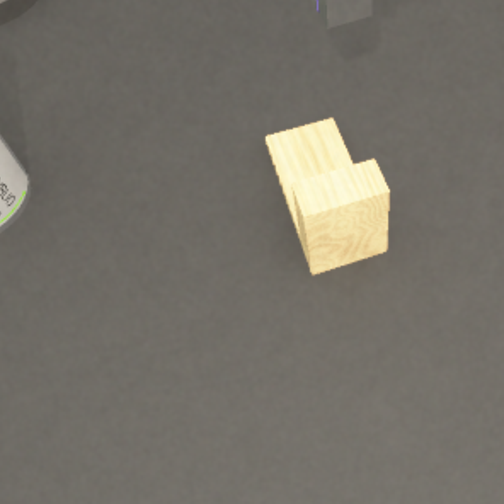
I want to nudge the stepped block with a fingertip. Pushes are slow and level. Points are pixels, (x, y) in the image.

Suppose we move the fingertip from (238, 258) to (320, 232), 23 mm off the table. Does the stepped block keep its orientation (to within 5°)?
No
